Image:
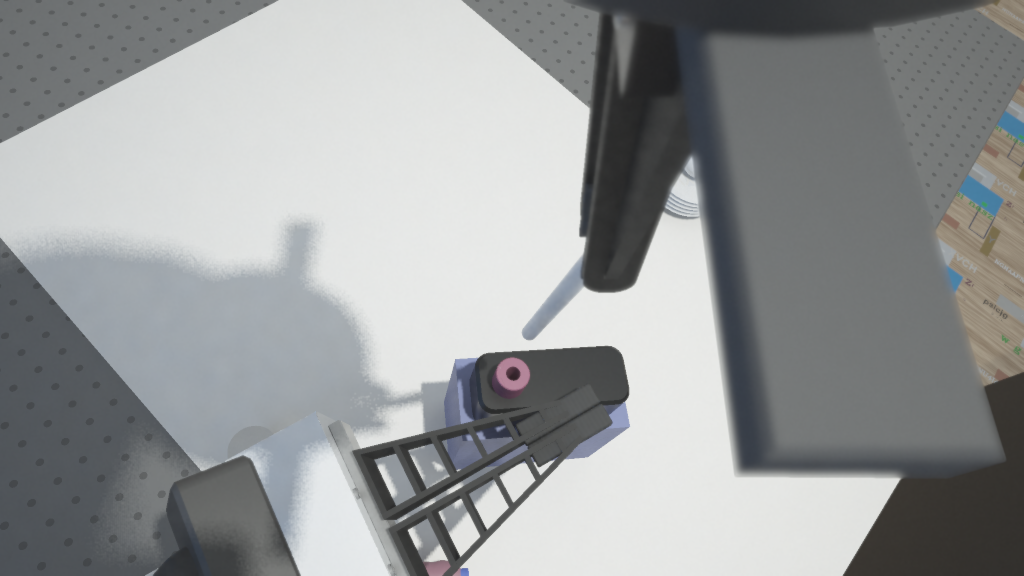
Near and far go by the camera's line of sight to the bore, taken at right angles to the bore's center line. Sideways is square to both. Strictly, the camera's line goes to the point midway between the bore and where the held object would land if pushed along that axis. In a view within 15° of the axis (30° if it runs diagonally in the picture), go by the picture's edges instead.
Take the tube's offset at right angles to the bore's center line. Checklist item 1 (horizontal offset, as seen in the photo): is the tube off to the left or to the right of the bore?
Left

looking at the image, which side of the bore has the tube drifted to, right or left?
left

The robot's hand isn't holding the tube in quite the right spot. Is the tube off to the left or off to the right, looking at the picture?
It's off to the left.

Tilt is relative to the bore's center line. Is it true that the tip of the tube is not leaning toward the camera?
Yes
